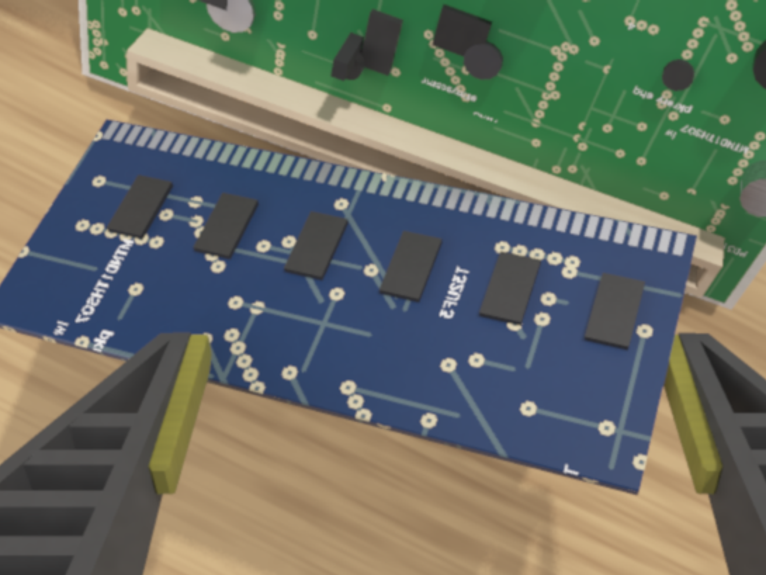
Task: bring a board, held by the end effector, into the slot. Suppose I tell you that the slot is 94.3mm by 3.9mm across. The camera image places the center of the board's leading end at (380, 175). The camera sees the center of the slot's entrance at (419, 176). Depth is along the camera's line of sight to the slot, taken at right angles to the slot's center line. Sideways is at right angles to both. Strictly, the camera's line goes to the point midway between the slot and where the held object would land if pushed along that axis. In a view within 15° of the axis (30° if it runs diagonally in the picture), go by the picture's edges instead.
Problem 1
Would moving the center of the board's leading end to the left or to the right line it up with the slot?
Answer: Right
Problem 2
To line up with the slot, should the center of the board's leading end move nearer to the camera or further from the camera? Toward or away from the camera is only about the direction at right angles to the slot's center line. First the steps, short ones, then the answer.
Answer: Leading end at (380, 175), slot at (419, 176)
Gap along the axis ≈ 8.9 mm
Pushed straight in, it lands at (397, 141)
Its miss has a component of 22.2 px nearer to the camera
Scale that way ≈ 5.06 px/mm
Offset = 22.2 / 5.06 = 4.4 mm
So: Further
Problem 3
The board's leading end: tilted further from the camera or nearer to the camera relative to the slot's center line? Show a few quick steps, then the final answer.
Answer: Leading end at (380, 175)
30 mm back along its center line: (305, 345)
If it were straight, that would be at (312, 315)
The difference has a component of 35.0 px further from the camera
At about 4.89 px/mm, that's 35.0 / 4.89 = 7.2 mm
Its back end leans asin(7.2 / 30) = 14° that way, so its leading end points nearer to the camera
So: Nearer
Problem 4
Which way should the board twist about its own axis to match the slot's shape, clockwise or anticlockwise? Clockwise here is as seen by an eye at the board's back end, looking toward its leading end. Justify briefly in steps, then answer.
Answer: Across its leading end, its midline runs from (121, 124) to (679, 234)
Matched to the slot, that would run from (102, 72) to (659, 278)
So it's rolled about 15° anticlockwise
So: Clockwise
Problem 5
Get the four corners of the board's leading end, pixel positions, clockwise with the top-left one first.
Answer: (119, 120), (680, 231), (678, 238), (123, 127)
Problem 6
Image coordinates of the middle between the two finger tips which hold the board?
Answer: (434, 346)
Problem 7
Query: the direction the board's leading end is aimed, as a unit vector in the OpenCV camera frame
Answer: [0.31, -0.83, 0.47]
